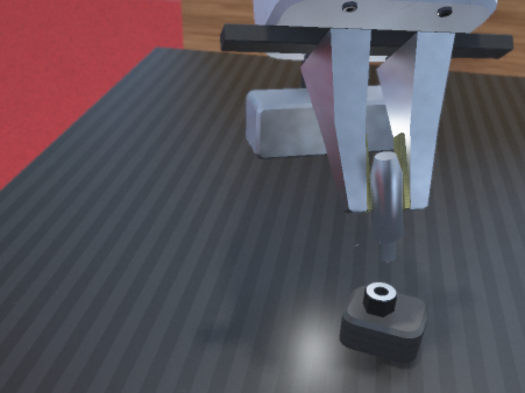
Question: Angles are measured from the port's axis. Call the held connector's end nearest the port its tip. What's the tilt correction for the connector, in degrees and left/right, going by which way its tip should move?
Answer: 9.7° left
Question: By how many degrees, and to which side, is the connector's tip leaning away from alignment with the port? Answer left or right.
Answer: 9.7 degrees, right
